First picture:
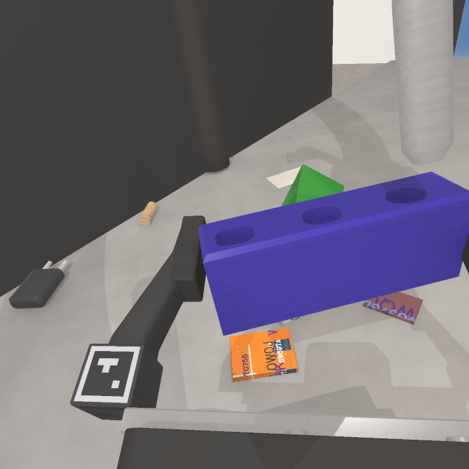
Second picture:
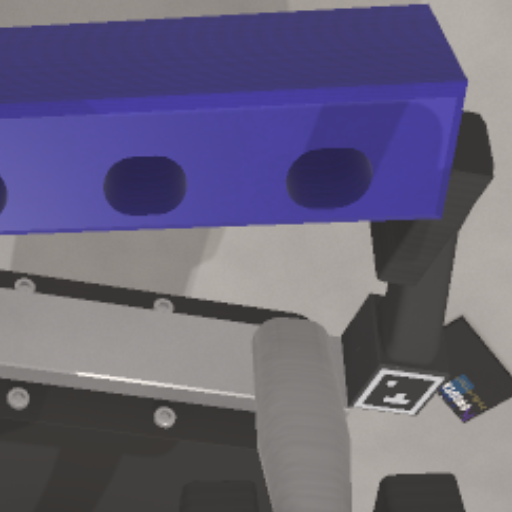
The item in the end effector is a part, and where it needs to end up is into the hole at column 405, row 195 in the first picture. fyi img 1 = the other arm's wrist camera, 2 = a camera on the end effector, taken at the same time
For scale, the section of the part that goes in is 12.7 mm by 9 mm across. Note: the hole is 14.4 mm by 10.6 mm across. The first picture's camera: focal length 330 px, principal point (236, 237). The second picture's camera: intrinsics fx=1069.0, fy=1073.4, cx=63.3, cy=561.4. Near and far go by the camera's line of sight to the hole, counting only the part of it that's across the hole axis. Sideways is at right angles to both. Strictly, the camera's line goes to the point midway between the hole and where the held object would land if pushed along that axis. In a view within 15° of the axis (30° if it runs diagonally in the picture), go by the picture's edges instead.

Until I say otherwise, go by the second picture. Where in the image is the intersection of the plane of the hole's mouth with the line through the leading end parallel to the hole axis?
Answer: (279, 272)

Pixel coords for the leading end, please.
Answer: (289, 334)

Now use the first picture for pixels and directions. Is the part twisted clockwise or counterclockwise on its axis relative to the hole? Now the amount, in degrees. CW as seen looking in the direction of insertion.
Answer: Clockwise, 6.4°

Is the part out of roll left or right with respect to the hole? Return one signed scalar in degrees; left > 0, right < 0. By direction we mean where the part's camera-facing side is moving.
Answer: 6.4

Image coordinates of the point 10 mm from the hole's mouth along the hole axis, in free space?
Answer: (408, 168)

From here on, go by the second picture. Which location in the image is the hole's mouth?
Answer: (329, 178)

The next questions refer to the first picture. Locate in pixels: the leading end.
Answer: (427, 161)

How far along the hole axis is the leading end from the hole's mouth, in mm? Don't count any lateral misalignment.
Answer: 20 mm

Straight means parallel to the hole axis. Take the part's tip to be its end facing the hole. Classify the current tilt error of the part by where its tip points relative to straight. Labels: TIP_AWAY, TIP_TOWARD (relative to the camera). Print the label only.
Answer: TIP_TOWARD

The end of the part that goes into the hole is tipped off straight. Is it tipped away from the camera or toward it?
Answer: toward

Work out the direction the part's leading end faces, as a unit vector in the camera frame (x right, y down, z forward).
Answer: [0.25, 0.90, 0.36]

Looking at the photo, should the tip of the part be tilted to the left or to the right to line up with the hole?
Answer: To the left.

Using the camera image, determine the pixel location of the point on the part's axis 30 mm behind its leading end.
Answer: (422, 39)

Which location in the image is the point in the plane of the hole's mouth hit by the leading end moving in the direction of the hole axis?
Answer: (418, 223)

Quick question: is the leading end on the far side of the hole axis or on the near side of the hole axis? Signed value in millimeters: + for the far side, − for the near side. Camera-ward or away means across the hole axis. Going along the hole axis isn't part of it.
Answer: -18

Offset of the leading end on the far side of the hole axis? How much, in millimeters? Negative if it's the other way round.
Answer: -18

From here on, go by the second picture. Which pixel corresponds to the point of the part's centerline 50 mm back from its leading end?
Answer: (309, 486)

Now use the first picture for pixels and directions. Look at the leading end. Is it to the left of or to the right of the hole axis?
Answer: Right

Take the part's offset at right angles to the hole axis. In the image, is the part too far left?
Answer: No

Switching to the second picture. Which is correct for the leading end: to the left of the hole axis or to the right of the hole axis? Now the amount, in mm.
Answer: Left, 11 mm

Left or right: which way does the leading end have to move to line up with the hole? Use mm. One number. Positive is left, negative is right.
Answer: -11
